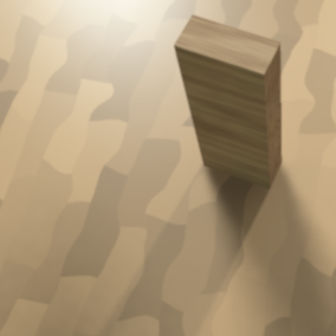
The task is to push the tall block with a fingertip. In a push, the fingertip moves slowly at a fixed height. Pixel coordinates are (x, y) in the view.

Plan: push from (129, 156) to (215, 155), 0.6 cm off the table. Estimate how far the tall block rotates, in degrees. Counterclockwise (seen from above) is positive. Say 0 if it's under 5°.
0
